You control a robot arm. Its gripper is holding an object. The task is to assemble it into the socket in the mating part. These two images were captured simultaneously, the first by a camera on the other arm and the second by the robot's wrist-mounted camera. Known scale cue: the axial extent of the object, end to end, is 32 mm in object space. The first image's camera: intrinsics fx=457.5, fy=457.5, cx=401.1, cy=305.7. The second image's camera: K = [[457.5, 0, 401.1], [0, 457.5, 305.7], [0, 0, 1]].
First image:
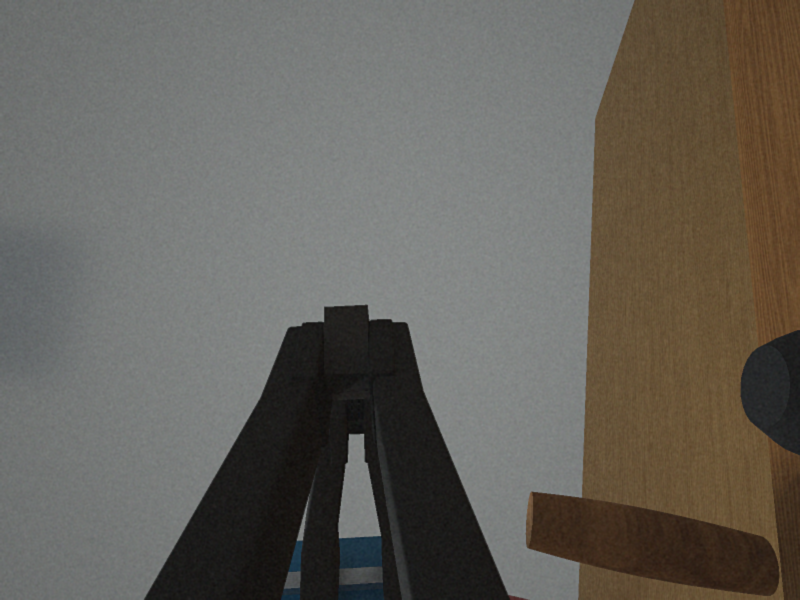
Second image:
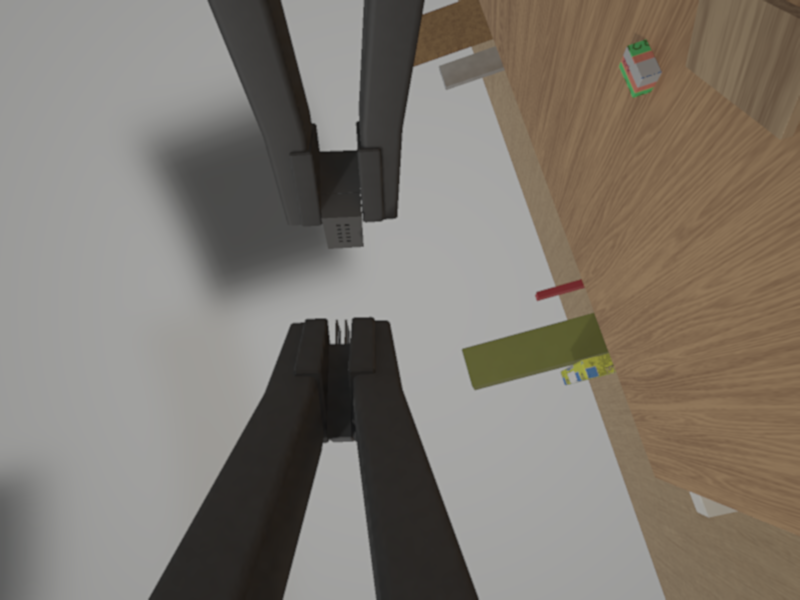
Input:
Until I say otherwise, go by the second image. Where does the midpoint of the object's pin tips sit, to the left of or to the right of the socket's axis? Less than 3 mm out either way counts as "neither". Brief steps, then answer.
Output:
Tip at (342, 325), socket at (344, 233)
Gap along the axis ≈ 30.3 mm
Pushed straight in, it lands at (338, 232)
Its miss has a component of 5.3 px to the left
Scale that way ≈ 3.23 px/mm
Offset = 5.3 / 3.23 = 1.6 mm
So: neither
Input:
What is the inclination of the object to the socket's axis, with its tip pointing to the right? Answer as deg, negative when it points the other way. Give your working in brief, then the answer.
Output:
Tip at (342, 325)
30 mm back along its center line: (341, 432)
If it were straight, that would be at (347, 432)
The difference has a component of 6.5 px to the left
At about 3.79 px/mm, that's 6.5 / 3.79 = 1.7 mm
Its back end leans asin(1.7 / 30) = 3° that way, so its tip points to the right
So: 3
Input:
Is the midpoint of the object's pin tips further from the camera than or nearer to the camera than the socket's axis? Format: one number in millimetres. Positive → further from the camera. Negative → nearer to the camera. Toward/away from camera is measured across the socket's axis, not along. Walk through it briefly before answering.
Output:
The second image: tip at (342, 325), socket at (344, 233)
The first image: tip at (355, 397), socket at (353, 368)
Let g be the gap along the axis, d the offset away from the second image's camera, and s the offset to the right in the second image
s ≈ -1.6 mm
In the second image it looks 26.2 mm out along the axis: 0.87 g + 0.48 d = 26.2
In the first image it looks 10.4 mm out along the axis: 0.33 g - 0.93 d + 0.14 s = 10.4
Solving: g = 30.5 mm, d = -0.6 mm
So: -0.6
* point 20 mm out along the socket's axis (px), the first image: (357, 387)
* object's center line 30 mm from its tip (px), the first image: (356, 417)
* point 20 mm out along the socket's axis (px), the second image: (347, 293)
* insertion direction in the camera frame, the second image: [-0.09, -0.94, 0.34]
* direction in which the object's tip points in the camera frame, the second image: [-0.03, -0.94, 0.35]
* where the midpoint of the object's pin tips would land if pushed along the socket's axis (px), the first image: (348, 370)
